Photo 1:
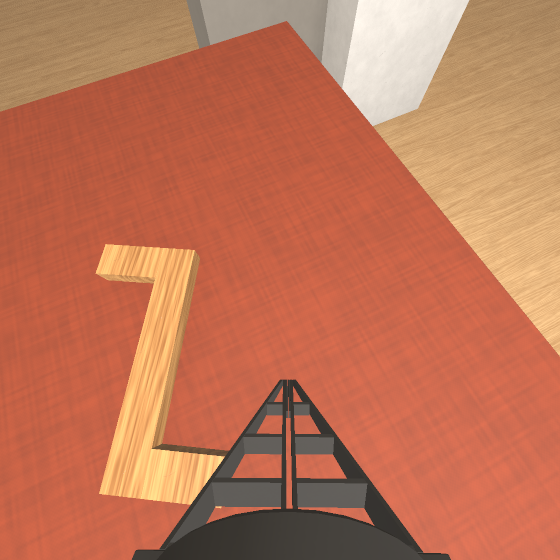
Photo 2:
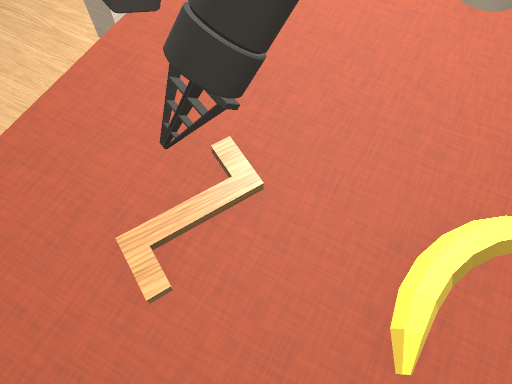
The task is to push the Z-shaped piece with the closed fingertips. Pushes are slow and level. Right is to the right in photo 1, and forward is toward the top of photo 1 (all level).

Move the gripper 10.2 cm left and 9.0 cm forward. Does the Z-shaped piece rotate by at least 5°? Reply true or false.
true

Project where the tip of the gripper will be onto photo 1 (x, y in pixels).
(135, 240)

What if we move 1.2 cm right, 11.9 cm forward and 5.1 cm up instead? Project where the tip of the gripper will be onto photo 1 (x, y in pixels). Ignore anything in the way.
(308, 141)

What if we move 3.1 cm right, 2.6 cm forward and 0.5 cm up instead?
(342, 333)
